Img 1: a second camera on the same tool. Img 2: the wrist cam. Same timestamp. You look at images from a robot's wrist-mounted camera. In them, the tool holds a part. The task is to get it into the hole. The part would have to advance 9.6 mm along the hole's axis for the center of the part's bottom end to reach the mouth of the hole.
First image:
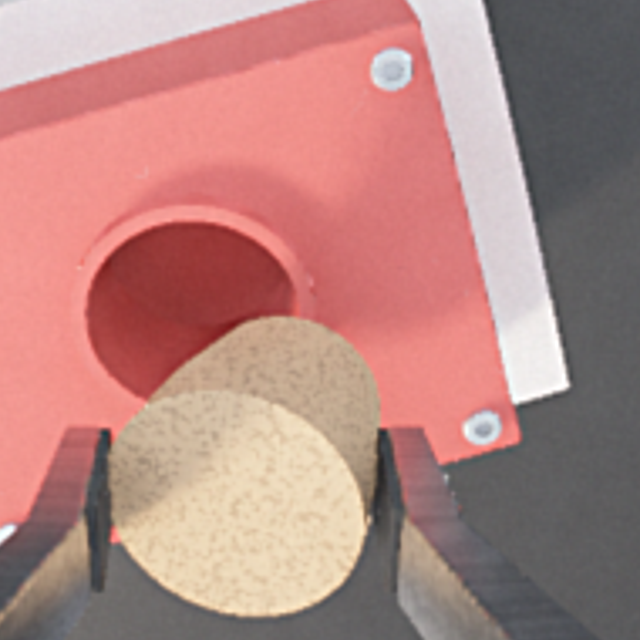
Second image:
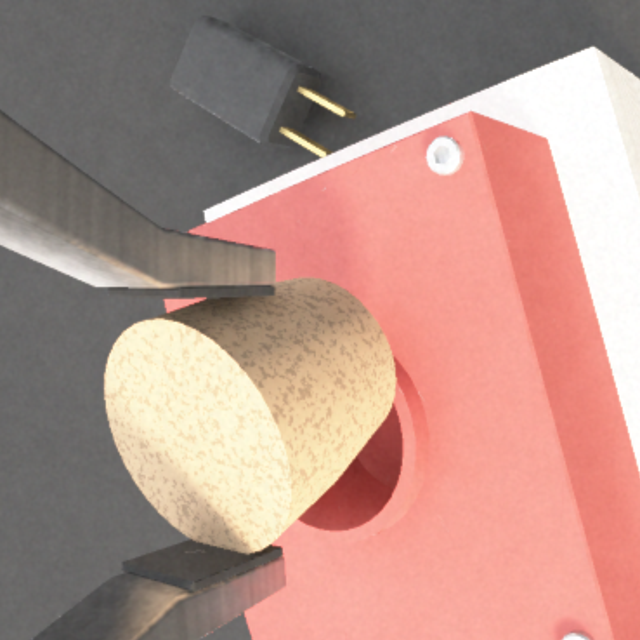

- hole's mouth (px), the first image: (192, 319)
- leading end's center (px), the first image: (290, 399)
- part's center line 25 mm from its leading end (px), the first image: (238, 493)
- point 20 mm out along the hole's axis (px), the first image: (186, 389)
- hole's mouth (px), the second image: (321, 438)
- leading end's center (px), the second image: (323, 360)
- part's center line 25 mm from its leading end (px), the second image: (209, 430)
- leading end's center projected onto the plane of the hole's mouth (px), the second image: (358, 354)
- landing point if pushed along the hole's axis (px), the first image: (288, 366)
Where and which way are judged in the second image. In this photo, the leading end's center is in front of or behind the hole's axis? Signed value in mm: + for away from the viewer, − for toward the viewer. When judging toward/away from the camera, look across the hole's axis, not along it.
-10.6
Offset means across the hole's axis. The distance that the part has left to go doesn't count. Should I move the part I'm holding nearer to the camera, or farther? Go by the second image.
I should move it farther.
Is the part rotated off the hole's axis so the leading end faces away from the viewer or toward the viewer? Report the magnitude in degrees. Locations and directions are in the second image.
toward, 6°
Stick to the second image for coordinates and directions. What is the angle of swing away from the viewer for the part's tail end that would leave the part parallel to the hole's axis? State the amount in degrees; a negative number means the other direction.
-6
